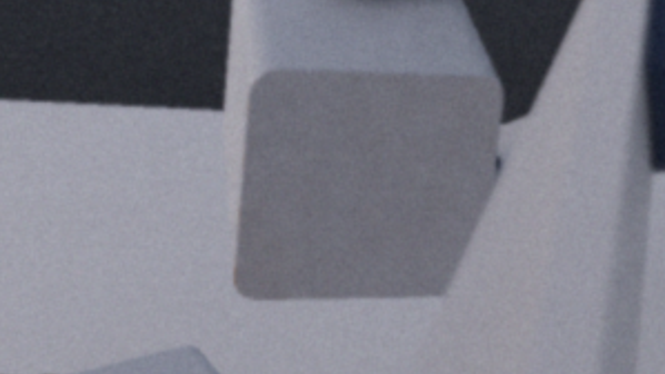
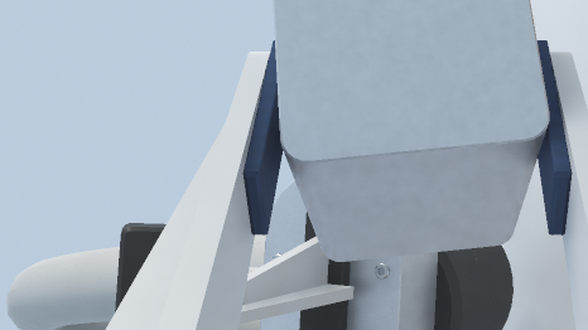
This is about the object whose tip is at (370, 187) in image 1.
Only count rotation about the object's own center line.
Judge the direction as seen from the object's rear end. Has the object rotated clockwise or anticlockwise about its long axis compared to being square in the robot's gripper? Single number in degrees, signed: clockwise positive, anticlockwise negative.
-6
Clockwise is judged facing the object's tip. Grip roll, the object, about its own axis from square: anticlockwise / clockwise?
Clockwise
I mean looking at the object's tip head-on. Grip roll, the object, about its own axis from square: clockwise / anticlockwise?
Clockwise
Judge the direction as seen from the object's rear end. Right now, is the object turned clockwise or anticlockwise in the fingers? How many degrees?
6 deg anticlockwise
